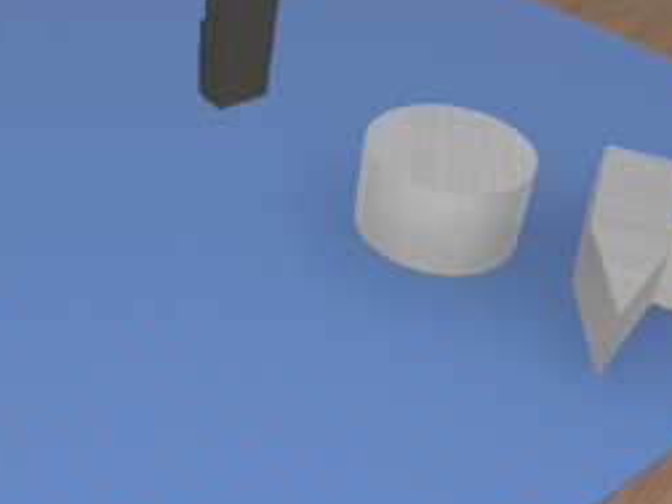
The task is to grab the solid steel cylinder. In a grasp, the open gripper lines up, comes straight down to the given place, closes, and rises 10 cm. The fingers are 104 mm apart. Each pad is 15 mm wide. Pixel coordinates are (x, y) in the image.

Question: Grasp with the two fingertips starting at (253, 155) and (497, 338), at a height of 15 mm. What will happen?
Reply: The fingers miss it, and close on air.
